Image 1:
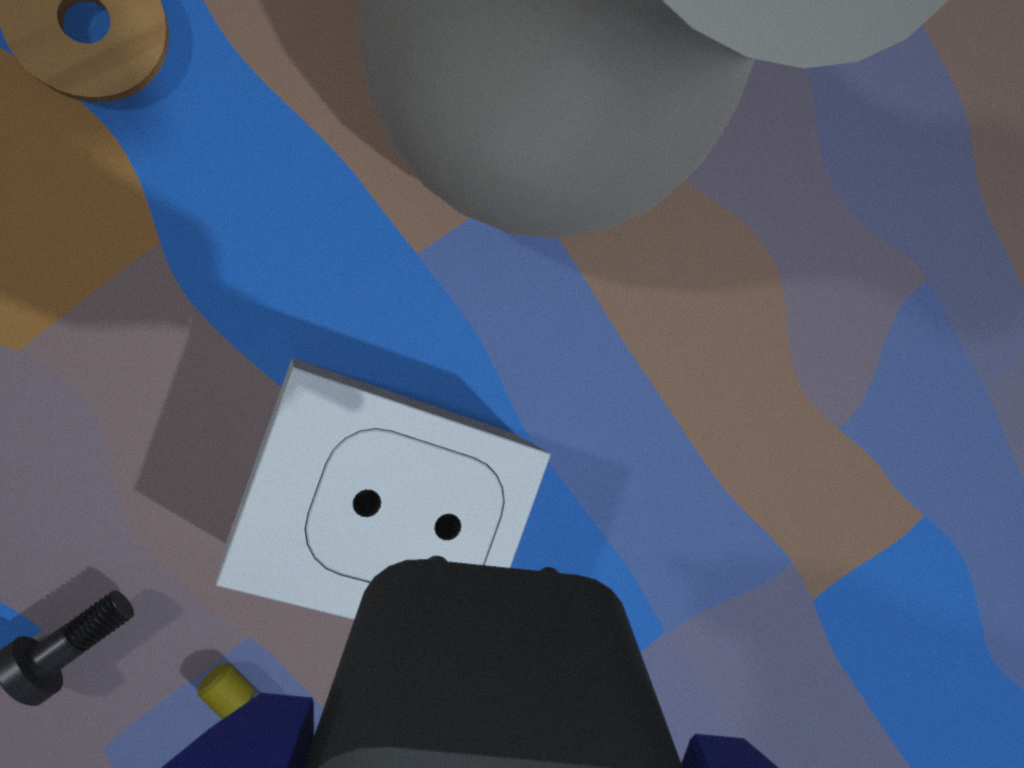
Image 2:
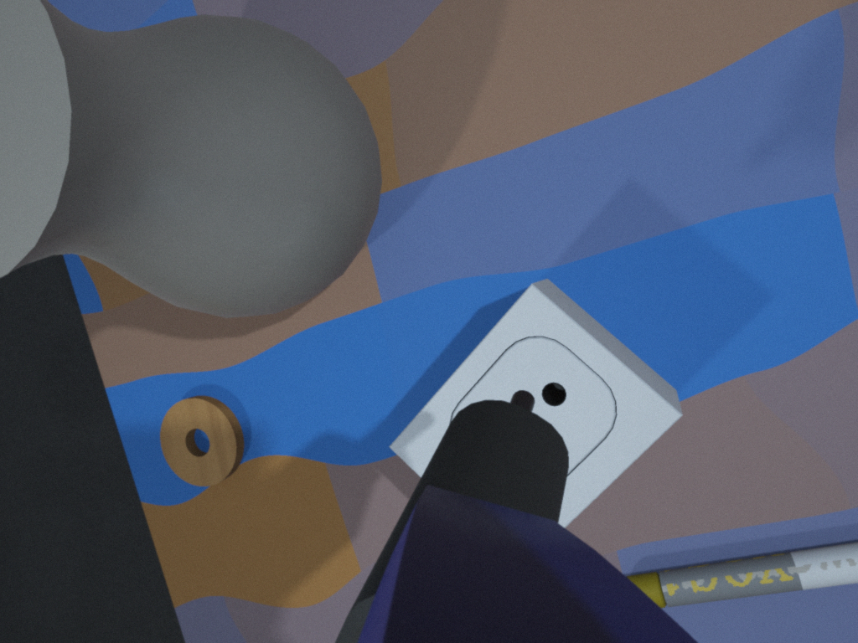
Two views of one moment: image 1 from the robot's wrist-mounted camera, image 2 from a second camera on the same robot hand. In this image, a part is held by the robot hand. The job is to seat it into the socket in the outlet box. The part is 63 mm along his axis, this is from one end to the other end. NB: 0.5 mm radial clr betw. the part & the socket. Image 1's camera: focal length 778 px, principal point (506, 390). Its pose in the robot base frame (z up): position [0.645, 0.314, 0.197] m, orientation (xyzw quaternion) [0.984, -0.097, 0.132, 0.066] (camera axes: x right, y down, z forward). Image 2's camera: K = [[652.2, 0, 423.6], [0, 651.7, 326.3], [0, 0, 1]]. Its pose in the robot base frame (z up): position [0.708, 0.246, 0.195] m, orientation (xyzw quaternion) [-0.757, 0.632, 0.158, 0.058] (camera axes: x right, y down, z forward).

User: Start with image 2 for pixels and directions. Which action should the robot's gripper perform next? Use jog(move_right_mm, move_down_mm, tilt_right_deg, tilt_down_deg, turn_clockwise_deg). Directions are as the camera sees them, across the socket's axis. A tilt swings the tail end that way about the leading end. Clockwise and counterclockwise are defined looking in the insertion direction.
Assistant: jog(-1.8, 7.7, 0, -15, 14)
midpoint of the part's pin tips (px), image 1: (492, 572)
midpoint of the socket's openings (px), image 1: (408, 515)
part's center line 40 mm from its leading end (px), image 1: (495, 714)
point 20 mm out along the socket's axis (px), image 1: (423, 541)
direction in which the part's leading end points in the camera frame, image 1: [-0.02, -0.20, 0.98]
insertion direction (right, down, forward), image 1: [-0.27, -0.10, 0.96]
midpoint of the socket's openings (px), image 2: (529, 420)
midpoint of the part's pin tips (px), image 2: (503, 436)
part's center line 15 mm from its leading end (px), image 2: (487, 481)
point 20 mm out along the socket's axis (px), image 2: (515, 441)
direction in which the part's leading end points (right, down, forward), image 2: [0.30, -0.37, 0.88]
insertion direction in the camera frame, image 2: [0.31, -0.11, 0.94]
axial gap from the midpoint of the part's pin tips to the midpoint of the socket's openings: 43 mm
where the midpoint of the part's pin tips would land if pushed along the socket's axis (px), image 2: (536, 391)
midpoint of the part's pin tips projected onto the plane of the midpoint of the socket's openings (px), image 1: (443, 508)
